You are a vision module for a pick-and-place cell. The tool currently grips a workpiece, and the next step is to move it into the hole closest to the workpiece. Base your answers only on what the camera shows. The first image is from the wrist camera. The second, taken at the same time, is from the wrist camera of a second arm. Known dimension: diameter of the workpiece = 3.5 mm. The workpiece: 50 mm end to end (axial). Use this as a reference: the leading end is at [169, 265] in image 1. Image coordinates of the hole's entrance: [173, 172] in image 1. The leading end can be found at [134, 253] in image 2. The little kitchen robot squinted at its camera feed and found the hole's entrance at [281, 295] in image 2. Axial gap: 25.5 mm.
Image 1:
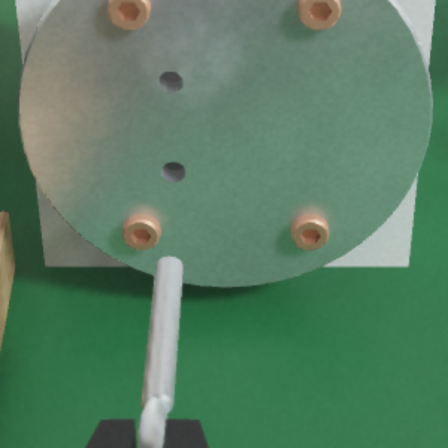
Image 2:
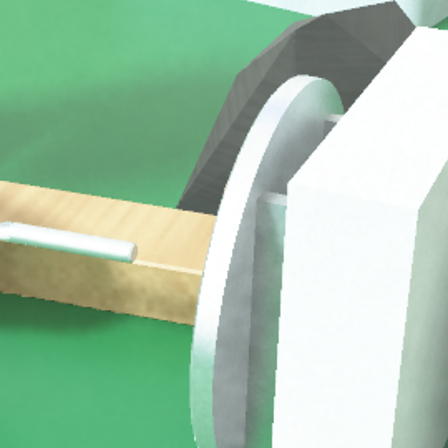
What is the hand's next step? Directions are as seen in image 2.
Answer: Tilt the workpiece's tail end 3 degrees toward the top of the picture, pivoting on its leading end. Shift the workpiece 1.5 mm toward the bottom of the picture and 2.1 mm to the far side. Then push it straight in.
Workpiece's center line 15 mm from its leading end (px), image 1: [161, 353]
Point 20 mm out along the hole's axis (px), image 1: [164, 253]
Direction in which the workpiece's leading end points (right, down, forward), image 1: [0.00, -0.49, 0.87]
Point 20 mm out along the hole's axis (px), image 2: [167, 270]
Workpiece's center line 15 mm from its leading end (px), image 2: [52, 239]
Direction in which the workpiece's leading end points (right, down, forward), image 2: [0.96, 0.15, -0.25]
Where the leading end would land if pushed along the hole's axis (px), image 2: [280, 285]
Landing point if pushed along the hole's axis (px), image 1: [180, 158]
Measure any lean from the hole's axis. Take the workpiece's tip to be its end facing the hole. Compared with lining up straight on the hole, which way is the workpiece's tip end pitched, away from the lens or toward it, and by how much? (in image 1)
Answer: Toward the lens, 3°
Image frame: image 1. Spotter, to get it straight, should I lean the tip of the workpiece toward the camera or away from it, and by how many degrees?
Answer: Away from the camera, 3°
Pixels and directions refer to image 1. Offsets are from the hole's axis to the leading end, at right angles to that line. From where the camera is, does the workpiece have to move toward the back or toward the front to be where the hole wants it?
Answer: back
